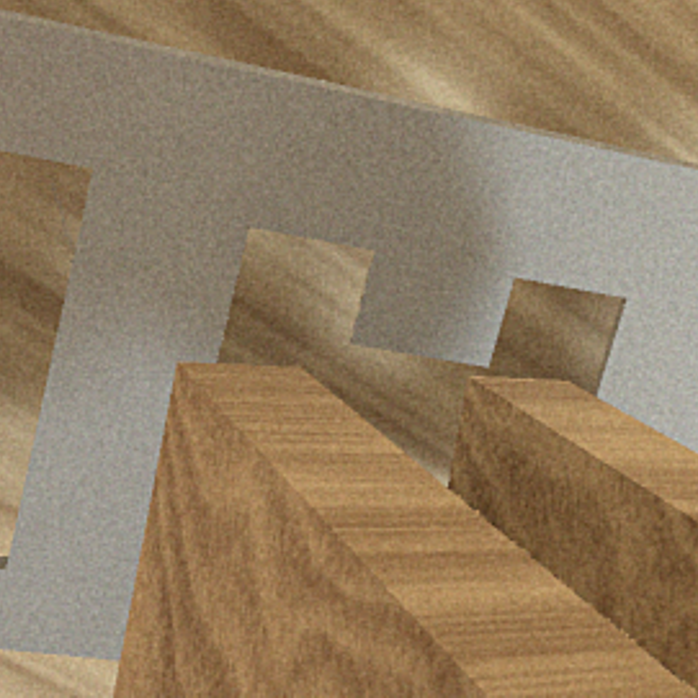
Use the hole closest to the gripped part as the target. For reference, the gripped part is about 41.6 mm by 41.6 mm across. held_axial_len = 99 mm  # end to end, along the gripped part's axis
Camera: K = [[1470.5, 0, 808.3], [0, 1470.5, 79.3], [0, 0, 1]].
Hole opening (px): (399, 429)
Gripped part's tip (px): (347, 568)
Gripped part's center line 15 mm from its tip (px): (396, 622)
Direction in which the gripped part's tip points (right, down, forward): [-0.57, -0.07, 0.82]
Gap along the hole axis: 22.4 mm
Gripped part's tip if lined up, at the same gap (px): (397, 540)
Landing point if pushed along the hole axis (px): (356, 453)
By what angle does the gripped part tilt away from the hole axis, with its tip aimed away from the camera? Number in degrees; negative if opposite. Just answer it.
14
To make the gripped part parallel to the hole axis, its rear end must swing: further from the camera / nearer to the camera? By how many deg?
14 degrees further
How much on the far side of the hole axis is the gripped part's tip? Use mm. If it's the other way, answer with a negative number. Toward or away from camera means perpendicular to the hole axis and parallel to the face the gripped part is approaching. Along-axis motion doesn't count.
3.1
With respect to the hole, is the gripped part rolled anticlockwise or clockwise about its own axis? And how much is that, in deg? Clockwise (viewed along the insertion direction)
1 degree anticlockwise
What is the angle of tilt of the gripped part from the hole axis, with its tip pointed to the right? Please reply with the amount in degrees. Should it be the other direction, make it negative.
-19
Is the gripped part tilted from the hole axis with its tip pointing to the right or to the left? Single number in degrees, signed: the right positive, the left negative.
-19
